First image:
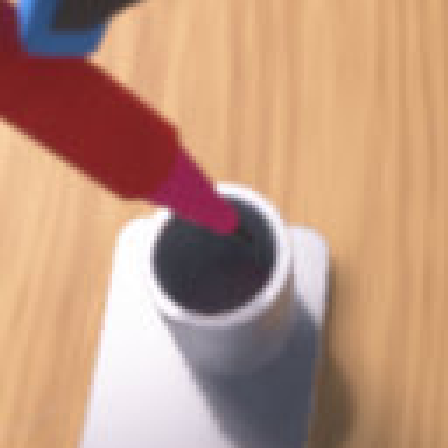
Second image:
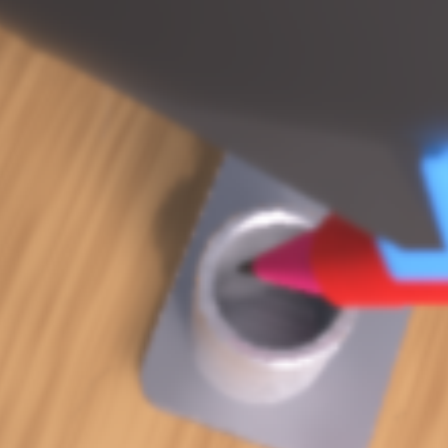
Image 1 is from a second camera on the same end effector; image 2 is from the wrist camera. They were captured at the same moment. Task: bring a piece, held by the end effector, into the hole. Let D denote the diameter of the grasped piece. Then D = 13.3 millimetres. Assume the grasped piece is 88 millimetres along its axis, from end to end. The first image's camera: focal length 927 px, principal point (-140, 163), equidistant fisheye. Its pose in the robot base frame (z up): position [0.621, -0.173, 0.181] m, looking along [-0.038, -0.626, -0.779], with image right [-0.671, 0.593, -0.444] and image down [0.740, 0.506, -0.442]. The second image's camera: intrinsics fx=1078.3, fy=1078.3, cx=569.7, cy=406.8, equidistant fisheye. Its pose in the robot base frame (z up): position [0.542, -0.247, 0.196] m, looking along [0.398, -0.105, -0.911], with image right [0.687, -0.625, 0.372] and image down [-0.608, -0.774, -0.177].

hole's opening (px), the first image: (214, 254)
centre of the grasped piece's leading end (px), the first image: (252, 240)
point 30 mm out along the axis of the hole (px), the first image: (190, 175)
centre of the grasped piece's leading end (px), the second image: (240, 268)
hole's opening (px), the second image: (280, 282)
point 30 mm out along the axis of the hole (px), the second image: (308, 215)
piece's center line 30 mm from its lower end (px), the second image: (358, 256)
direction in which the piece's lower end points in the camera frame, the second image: [-0.74, -0.05, 0.67]
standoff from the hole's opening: 4 mm
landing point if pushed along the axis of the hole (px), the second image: (238, 276)
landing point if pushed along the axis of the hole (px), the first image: (254, 248)

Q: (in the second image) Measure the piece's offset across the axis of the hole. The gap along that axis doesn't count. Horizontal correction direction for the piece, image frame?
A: right

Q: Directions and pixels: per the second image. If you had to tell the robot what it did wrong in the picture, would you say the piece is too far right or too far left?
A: I'd say it's too far left.

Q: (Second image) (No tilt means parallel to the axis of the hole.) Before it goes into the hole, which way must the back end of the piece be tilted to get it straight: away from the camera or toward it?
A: The back end must be tilted 4° away from the camera.

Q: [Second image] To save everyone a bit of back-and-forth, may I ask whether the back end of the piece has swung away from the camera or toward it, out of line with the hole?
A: Toward

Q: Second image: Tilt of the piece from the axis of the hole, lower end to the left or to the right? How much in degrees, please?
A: left, 28 deg

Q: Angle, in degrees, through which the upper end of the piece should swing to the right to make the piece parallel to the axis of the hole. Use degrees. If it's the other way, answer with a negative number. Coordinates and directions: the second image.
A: -28

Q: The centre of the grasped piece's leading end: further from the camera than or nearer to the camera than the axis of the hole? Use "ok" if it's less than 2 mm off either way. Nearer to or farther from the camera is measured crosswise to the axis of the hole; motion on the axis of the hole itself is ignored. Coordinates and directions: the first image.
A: ok
